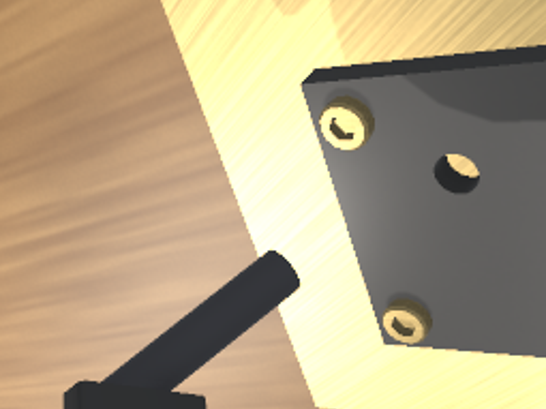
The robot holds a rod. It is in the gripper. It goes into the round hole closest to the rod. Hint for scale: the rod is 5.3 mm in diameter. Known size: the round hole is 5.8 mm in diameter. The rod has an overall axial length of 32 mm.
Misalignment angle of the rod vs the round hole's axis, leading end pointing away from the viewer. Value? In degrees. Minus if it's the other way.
-18
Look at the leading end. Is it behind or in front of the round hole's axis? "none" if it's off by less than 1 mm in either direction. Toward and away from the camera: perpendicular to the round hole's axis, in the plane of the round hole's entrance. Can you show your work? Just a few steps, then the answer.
Leading end at (283, 269), round hole at (456, 174)
Gap along the axis ≈ 31.5 mm
Pushed straight in, it lands at (406, 115)
Its miss has a component of 19.7 px toward the viewer
Scale that way ≈ 6.64 px/mm
Offset = 19.7 / 6.64 = 3.0 mm
Answer: in front
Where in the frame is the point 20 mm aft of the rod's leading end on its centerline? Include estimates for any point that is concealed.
(140, 382)
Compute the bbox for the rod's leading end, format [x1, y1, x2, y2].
[266, 249, 300, 289]
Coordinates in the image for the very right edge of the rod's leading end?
(299, 288)
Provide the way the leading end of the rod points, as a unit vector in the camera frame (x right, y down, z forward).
[0.77, -0.61, 0.20]
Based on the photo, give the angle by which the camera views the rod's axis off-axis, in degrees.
68°
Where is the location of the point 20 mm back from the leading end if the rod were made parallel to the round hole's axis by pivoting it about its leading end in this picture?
(186, 392)
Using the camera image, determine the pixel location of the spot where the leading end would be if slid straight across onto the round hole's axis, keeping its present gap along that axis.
(341, 335)
